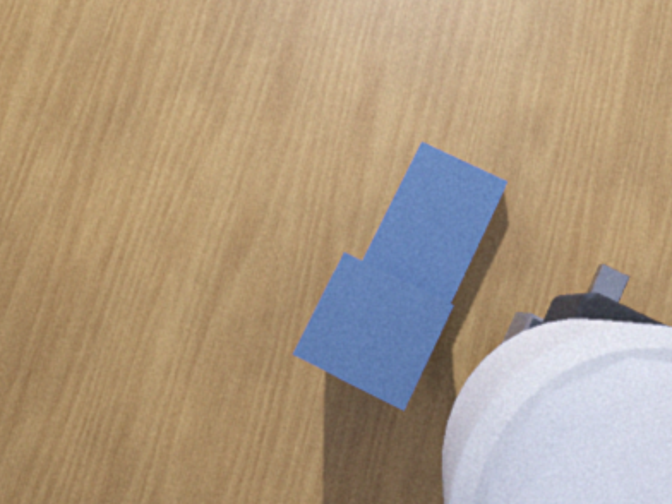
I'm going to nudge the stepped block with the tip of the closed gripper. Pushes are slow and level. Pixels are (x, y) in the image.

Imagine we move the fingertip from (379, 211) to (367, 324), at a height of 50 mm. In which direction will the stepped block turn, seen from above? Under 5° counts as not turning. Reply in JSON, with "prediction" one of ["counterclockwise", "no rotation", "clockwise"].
{"prediction": "counterclockwise"}

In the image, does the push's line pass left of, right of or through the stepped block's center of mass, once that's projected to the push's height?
Left of it

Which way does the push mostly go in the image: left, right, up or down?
down
